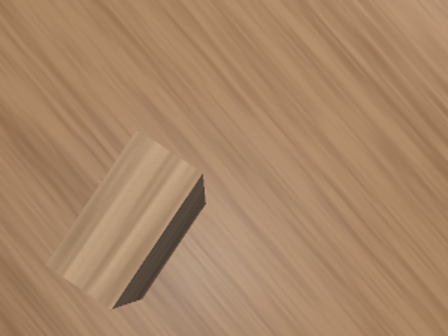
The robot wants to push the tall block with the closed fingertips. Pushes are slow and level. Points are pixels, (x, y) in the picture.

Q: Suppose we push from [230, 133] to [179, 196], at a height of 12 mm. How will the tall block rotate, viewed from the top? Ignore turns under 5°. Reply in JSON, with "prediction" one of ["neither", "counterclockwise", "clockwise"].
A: {"prediction": "neither"}
